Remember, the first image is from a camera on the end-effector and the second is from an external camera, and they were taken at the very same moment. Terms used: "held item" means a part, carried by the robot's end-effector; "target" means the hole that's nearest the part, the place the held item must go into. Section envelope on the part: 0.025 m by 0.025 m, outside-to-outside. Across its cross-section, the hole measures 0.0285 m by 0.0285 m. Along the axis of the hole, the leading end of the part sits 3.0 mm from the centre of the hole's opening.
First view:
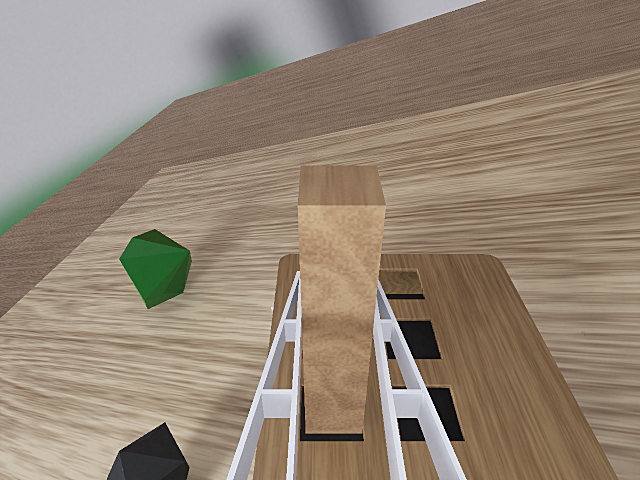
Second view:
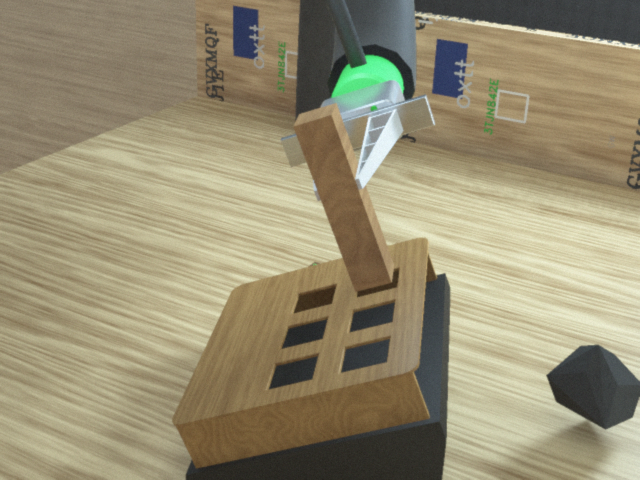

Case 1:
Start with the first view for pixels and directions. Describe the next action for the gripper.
It's lined up and straight, so push it straight in.
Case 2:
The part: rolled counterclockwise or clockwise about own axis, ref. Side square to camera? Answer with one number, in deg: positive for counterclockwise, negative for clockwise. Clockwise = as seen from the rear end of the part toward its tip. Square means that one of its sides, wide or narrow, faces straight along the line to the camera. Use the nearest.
3.0
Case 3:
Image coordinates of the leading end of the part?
[333, 408]
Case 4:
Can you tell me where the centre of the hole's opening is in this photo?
[331, 411]
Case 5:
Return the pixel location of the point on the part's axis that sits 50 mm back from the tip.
[335, 335]
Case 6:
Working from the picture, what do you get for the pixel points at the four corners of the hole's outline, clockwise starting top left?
[301, 385], [359, 385], [363, 440], [299, 440]
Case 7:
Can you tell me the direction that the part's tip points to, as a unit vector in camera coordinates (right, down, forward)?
[0.00, 0.81, 0.59]
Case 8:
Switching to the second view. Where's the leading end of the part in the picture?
[374, 278]
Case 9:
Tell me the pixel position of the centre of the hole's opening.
[377, 282]
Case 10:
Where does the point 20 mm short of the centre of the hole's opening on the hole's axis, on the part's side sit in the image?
[368, 256]
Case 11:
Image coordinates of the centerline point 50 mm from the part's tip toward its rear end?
[350, 211]
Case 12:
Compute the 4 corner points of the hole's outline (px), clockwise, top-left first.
[359, 277], [399, 267], [396, 287], [355, 297]
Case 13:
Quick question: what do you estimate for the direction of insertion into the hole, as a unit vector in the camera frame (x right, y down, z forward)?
[0.34, 0.87, 0.36]
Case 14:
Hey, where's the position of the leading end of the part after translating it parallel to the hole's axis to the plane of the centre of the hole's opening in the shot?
[376, 282]
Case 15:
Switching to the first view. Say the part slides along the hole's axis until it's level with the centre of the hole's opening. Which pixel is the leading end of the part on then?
[333, 411]
